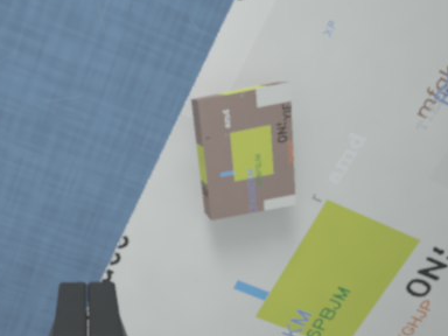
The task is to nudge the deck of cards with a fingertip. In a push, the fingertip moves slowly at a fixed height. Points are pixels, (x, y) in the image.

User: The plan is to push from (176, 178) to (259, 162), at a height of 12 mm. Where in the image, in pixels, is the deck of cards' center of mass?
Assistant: (243, 152)

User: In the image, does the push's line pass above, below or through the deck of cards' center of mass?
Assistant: Below it

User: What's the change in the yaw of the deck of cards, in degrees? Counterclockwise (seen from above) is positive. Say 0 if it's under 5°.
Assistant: 26
